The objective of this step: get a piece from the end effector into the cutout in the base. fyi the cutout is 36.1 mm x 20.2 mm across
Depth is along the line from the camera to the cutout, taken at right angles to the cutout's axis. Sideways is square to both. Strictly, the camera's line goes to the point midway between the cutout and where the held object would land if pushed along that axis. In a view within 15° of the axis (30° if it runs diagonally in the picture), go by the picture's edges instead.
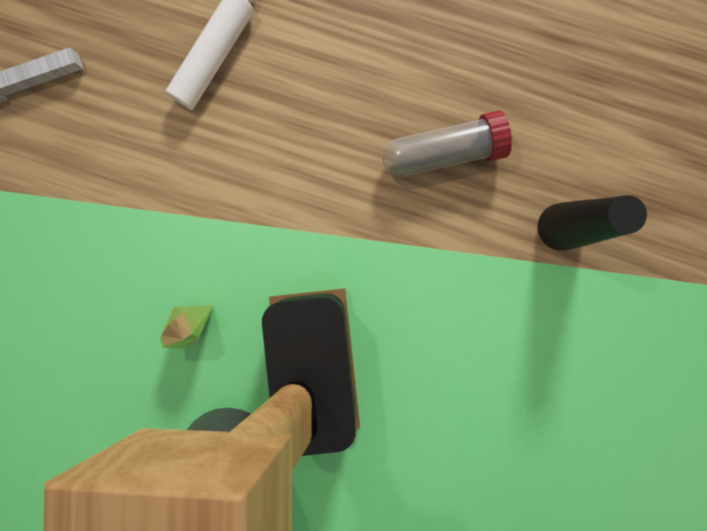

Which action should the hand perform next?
Swing the piece's tail end 7.1° to the right, pivoting on its tip. Turn it 6.2° anticlockwise, as seen from its tail end. Move the piece 2 mm to the right and 4 mm further from the camera. Then guide it straight in.
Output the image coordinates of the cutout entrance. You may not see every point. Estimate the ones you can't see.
(298, 413)
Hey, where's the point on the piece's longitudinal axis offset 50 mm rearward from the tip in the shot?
(263, 453)
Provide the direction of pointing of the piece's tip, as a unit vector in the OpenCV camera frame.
[0.12, 0.03, 0.99]
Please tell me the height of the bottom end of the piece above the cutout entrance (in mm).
22 mm
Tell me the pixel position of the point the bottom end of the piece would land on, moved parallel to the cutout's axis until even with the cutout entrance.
(298, 405)
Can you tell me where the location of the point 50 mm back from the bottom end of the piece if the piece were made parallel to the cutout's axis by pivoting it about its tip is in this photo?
(277, 457)
